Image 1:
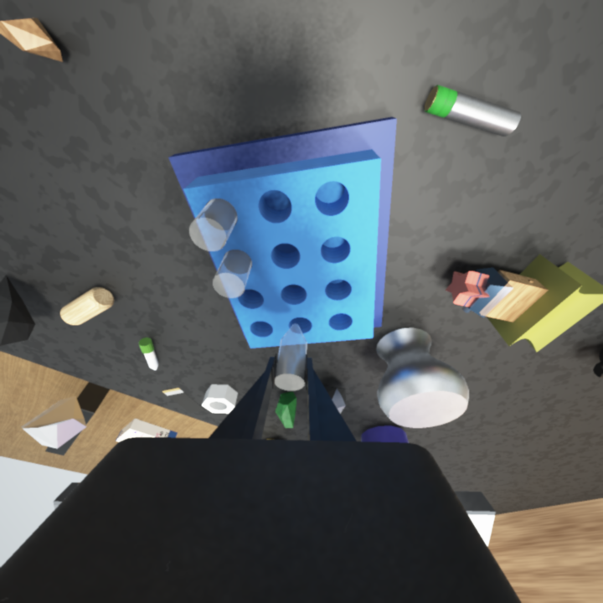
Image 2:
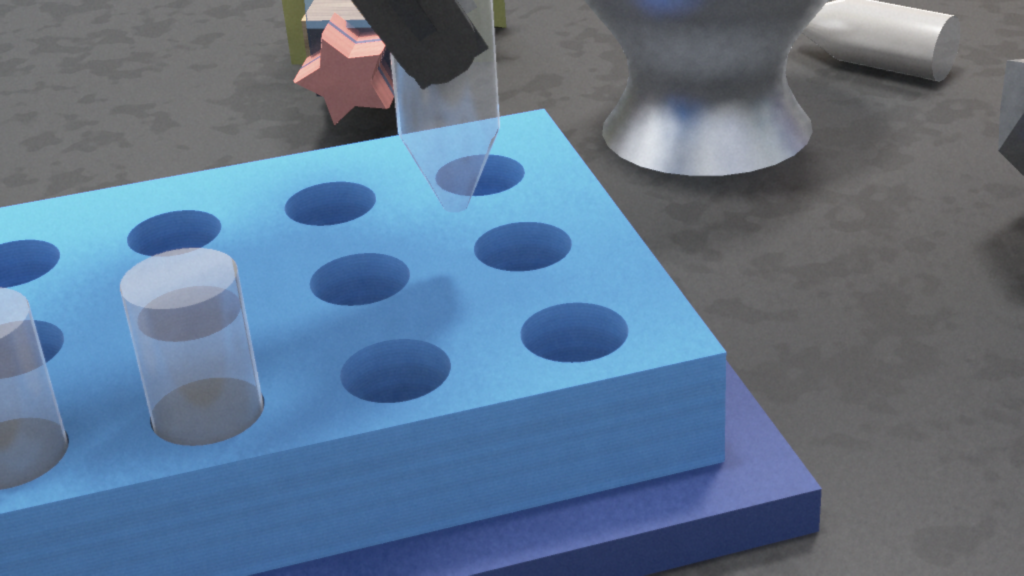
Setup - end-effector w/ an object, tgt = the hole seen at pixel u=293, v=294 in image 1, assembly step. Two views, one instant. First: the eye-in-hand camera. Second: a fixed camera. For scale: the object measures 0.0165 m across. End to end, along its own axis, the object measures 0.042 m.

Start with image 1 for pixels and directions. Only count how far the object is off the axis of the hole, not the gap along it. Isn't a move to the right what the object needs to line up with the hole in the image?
No
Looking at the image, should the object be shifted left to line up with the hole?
Yes
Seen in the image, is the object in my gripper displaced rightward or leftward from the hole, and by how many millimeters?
Rightward, 2 mm
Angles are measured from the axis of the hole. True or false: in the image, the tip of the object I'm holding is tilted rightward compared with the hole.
True
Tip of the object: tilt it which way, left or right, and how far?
3° to the left
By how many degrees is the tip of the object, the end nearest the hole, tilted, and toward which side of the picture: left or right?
3° to the right
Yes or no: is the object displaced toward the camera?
No
